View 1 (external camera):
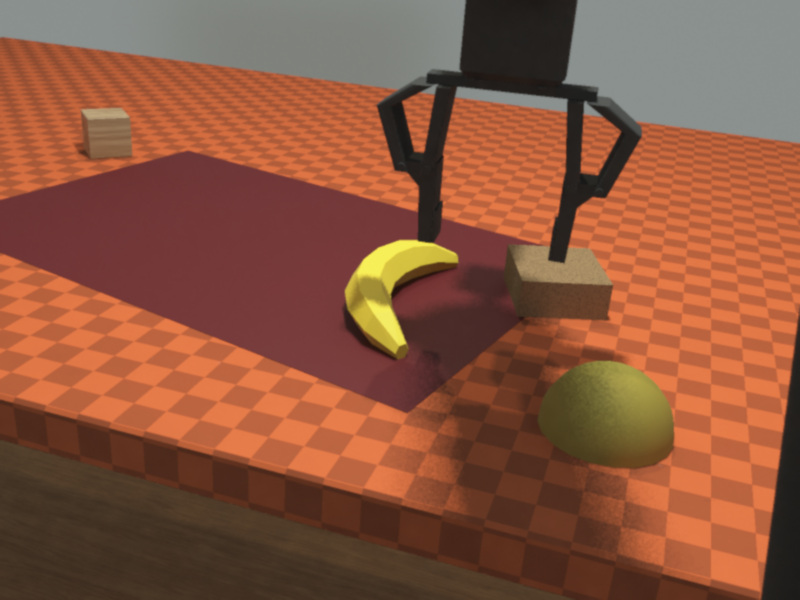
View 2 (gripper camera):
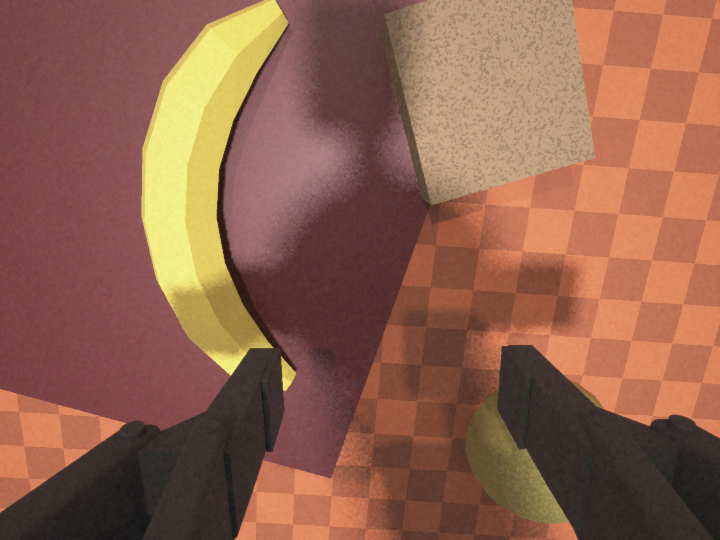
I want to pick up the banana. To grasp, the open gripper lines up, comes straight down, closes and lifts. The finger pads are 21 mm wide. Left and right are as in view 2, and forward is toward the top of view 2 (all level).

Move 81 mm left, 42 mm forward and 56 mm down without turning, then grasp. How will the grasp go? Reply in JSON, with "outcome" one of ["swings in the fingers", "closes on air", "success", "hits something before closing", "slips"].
{"outcome": "success"}

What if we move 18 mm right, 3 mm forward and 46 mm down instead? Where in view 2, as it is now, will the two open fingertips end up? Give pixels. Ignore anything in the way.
(345, 316) and (507, 314)

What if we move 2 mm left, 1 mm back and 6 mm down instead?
(278, 372) and (484, 370)
